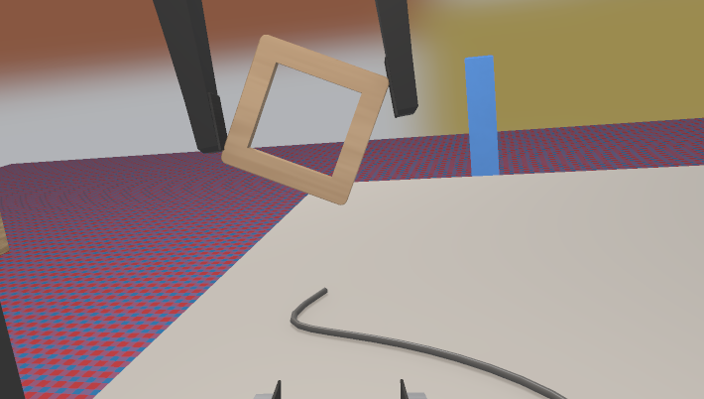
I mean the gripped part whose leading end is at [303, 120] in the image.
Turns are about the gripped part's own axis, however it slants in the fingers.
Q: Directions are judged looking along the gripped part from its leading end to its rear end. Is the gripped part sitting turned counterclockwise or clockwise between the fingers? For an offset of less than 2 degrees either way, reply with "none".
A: Clockwise
